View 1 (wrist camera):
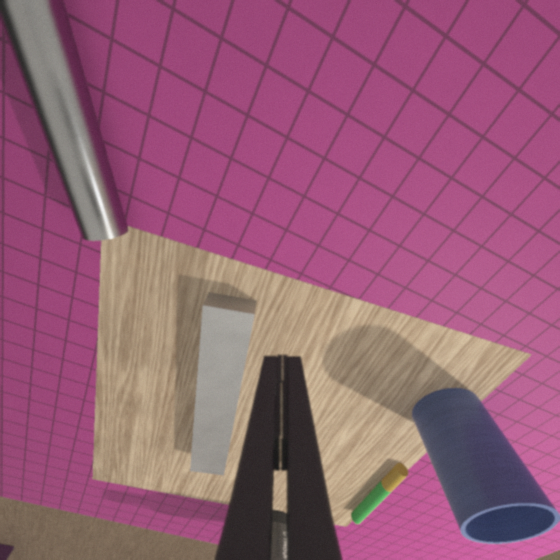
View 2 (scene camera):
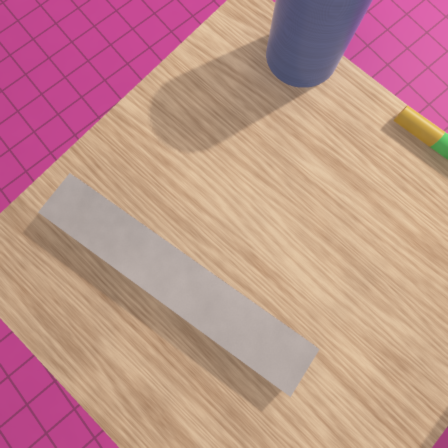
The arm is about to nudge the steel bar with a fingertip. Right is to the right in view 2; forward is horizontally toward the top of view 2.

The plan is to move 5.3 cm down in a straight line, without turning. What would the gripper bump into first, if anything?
Nothing
